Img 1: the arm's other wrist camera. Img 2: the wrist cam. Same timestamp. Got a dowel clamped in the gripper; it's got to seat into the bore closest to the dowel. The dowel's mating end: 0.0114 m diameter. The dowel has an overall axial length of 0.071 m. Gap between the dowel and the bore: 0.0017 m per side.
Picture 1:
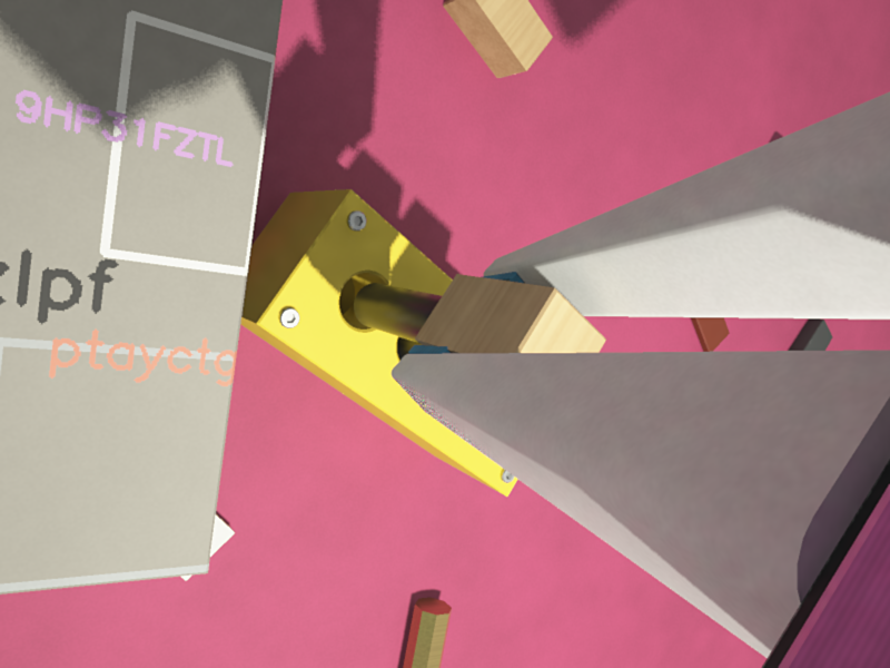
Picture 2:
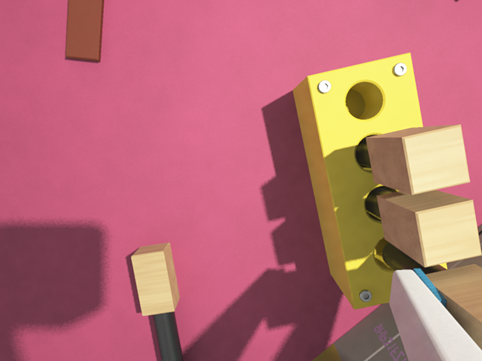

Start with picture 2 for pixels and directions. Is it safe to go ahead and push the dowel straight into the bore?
Yes. It's lined up and straight, so guide it straight in.
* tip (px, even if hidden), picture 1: [373, 305]
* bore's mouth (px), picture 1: [366, 301]
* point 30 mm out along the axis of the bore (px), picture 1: [426, 316]
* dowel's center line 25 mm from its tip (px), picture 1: [423, 317]
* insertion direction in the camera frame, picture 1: [-0.54, -0.15, 0.83]
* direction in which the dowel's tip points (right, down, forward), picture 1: [-0.53, -0.15, 0.83]
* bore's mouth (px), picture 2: [393, 253]
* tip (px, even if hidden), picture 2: [395, 253]
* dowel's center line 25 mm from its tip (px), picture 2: [426, 276]
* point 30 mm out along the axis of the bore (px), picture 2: [429, 281]
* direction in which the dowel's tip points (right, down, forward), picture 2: [0.00, -0.11, 0.99]
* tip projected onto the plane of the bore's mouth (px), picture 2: [393, 251]
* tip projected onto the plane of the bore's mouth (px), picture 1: [368, 303]

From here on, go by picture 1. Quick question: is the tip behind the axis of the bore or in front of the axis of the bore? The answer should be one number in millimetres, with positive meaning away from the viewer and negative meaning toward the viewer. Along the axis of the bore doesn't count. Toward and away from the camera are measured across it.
+0.7

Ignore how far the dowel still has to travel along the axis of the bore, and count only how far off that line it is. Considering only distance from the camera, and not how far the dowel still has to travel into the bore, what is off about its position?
It is too far from the camera

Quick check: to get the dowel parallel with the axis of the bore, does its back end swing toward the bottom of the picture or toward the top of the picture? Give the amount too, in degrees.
0°
